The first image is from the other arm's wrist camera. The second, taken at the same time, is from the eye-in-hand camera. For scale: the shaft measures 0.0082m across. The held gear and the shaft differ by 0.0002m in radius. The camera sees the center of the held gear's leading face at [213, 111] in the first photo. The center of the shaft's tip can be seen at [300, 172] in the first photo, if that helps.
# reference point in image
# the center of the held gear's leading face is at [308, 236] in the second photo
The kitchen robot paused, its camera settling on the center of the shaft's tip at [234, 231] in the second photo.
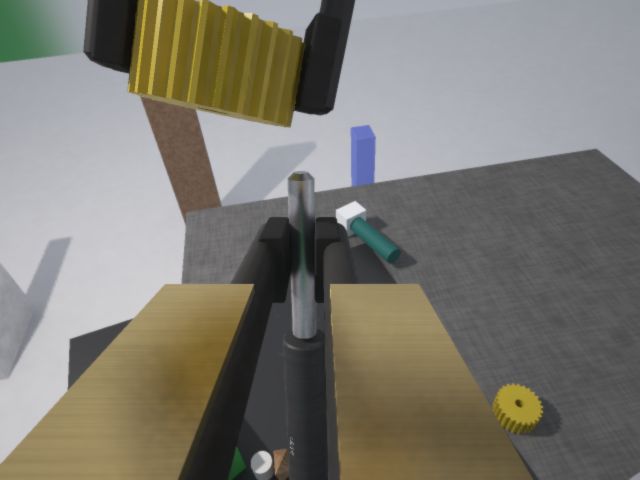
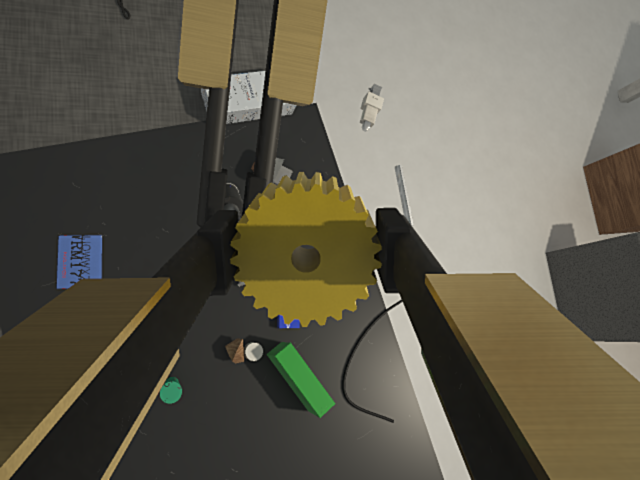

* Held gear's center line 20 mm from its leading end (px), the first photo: [224, 35]
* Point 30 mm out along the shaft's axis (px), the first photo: [297, 65]
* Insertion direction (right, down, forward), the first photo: [0.01, 0.94, 0.33]
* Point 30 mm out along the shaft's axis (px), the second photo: [237, 249]
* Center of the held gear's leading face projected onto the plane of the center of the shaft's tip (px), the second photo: [298, 227]
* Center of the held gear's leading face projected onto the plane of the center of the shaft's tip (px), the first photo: [218, 175]

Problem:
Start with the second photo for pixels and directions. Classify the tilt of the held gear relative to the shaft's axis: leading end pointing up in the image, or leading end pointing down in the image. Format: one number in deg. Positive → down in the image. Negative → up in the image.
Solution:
-5.5

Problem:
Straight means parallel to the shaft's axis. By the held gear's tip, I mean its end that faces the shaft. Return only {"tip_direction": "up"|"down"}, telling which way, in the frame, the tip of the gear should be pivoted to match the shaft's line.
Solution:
{"tip_direction": "down"}

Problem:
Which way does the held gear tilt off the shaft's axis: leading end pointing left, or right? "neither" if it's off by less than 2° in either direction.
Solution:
Right

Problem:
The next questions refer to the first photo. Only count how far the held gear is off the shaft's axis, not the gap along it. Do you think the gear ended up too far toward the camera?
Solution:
Yes

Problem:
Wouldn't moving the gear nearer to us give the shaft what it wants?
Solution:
No
